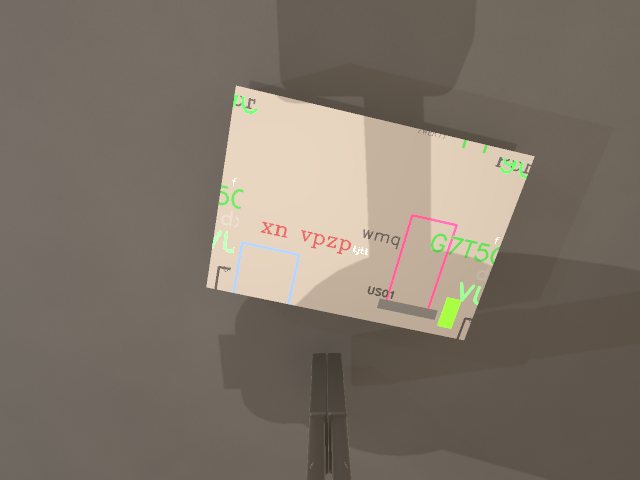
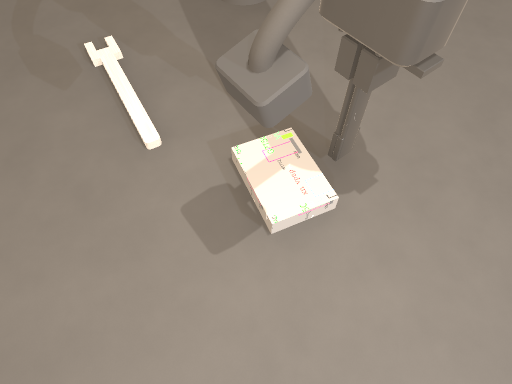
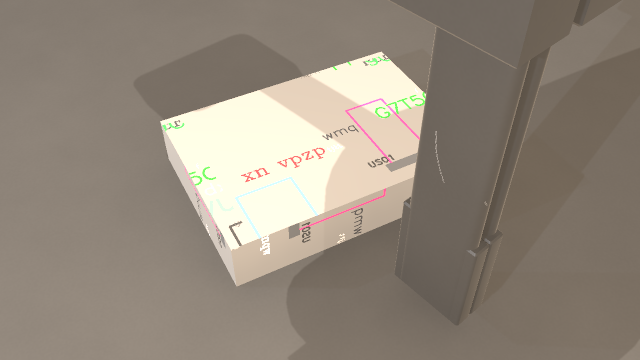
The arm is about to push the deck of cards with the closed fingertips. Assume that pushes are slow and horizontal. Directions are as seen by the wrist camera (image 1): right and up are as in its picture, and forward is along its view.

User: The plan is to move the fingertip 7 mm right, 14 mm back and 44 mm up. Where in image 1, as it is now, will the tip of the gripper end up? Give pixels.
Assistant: (347, 269)

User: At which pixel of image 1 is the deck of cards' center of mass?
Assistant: (358, 218)

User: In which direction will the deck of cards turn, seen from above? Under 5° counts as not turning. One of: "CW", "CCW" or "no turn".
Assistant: no turn

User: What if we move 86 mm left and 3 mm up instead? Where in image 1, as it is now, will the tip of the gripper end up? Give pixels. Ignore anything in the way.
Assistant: (109, 371)

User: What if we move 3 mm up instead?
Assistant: (327, 372)

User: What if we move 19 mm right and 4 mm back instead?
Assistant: (377, 383)

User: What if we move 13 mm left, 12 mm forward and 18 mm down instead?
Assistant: (296, 411)

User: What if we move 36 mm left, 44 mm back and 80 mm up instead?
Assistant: (199, 149)
